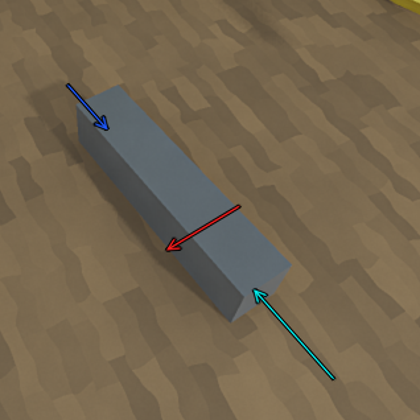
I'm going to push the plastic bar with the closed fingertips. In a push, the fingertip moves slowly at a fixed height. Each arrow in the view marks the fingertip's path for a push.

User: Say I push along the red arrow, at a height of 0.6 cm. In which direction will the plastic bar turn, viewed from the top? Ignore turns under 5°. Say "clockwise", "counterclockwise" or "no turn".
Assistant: clockwise
